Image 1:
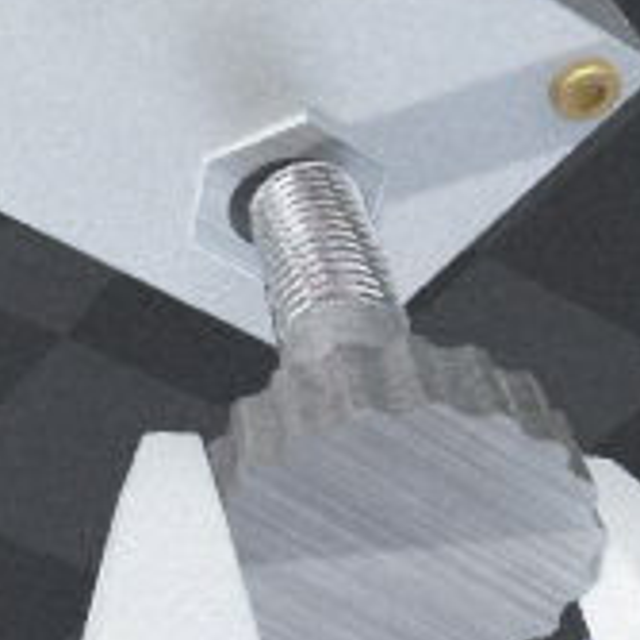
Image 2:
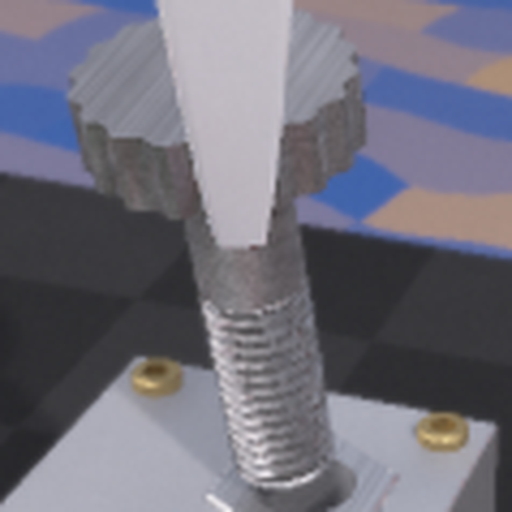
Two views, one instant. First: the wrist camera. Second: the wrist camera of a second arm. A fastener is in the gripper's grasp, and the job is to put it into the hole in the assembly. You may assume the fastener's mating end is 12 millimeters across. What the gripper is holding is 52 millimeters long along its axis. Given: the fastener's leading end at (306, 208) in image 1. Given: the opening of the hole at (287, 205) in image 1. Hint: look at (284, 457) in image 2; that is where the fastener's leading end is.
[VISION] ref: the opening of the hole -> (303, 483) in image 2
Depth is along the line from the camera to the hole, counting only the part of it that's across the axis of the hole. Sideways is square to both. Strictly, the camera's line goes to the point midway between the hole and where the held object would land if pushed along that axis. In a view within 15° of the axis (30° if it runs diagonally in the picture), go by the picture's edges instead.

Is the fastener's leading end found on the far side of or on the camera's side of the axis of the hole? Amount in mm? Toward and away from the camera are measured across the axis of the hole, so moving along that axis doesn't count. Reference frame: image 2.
Far side, 1 mm
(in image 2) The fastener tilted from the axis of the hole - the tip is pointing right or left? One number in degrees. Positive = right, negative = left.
6
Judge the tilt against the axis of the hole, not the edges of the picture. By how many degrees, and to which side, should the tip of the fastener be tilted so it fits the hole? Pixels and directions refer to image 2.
6° to the left
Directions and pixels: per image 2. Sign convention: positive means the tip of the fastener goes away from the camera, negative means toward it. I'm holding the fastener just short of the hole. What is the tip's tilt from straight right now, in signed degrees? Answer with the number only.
6
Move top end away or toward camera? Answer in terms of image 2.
away
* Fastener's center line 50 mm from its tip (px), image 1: (398, 537)
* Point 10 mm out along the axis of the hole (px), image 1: (307, 264)
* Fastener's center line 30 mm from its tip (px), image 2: (246, 249)
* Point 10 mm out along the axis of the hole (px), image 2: (301, 412)
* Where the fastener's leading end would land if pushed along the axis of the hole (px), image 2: (285, 480)
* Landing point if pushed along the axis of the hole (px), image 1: (299, 190)
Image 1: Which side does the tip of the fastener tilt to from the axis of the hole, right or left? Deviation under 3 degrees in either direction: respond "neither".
neither
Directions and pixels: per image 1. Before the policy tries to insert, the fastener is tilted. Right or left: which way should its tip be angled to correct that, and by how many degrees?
Left, 2 degrees
